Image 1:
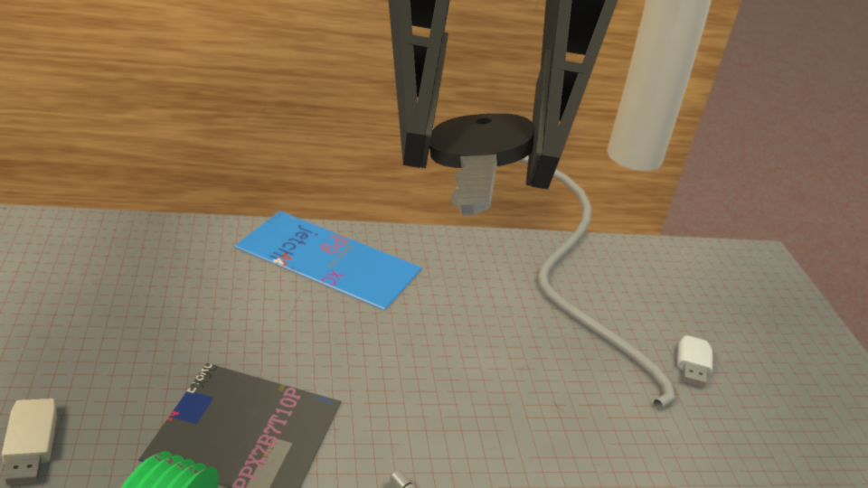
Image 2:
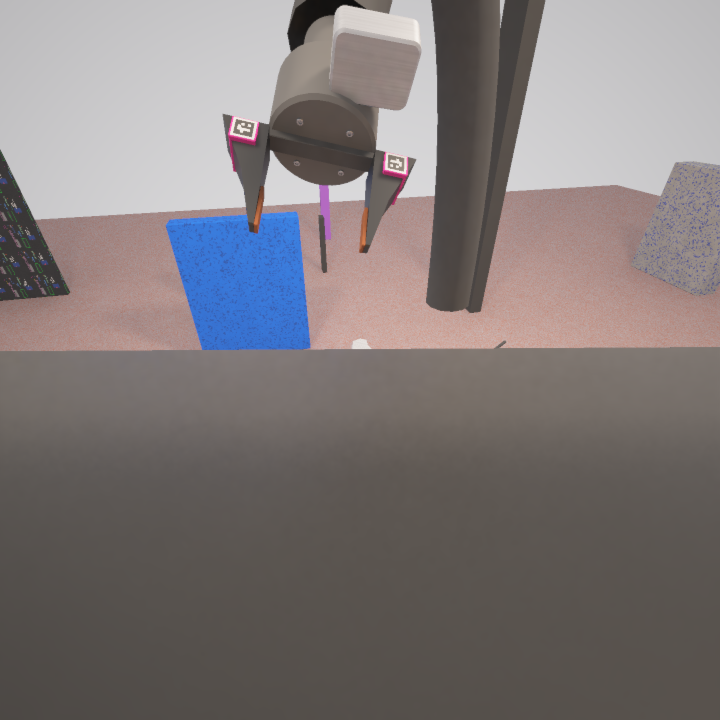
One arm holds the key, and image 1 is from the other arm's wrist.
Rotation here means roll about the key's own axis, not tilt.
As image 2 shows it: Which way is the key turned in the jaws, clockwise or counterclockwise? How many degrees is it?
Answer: 15 degrees clockwise
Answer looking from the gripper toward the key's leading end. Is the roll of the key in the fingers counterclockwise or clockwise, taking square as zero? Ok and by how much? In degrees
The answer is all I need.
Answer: 15 degrees clockwise
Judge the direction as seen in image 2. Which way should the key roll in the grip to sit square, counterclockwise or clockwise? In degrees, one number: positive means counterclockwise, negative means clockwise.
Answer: 15
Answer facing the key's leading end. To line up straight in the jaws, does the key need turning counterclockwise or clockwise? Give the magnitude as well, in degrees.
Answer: 15 degrees clockwise
